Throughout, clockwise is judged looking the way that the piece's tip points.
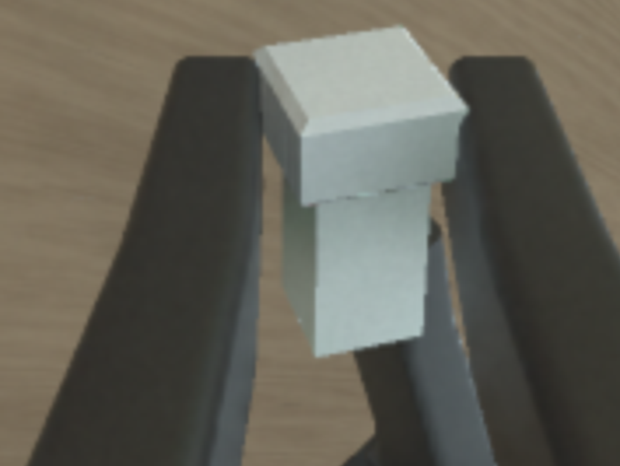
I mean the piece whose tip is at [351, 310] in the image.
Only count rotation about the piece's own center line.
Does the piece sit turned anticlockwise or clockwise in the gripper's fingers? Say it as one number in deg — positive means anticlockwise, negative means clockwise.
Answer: 17
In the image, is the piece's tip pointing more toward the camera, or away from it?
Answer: Away
